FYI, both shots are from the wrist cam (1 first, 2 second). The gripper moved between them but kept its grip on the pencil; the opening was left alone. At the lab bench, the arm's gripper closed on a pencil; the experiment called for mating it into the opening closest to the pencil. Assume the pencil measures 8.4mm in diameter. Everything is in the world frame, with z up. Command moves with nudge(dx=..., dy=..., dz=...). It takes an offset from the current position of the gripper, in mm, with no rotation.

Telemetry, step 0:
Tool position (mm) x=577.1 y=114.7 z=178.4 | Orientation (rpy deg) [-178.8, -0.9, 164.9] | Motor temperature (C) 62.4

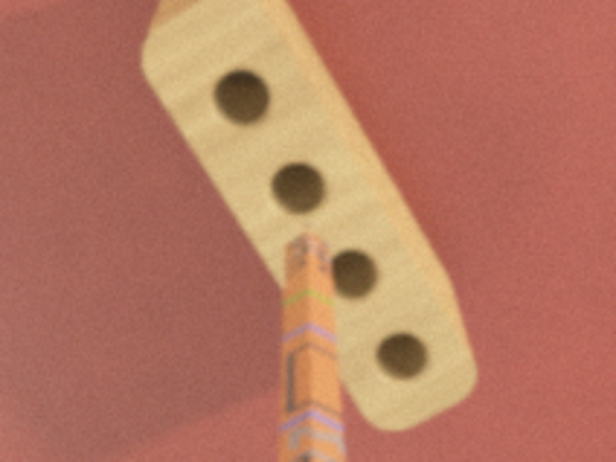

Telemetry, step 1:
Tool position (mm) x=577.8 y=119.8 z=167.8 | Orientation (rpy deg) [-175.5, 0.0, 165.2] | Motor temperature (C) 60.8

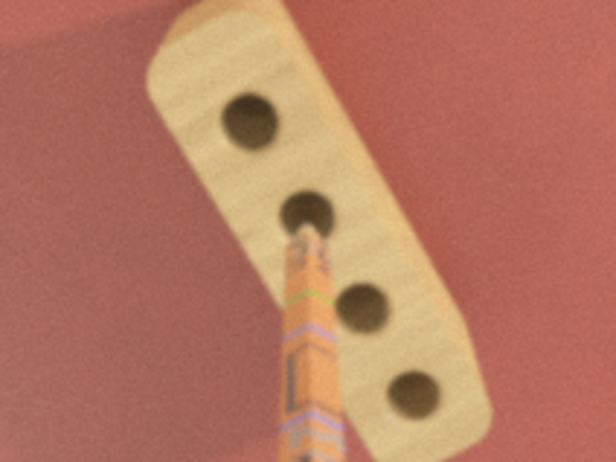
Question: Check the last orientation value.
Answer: [-175.5, 0.0, 165.2]
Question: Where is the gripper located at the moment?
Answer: x=577.8 y=119.8 z=167.8
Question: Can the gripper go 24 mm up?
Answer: nudge(dx=0.0, dy=0.0, dz=24.0)
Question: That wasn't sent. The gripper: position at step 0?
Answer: x=577.1 y=114.7 z=178.4
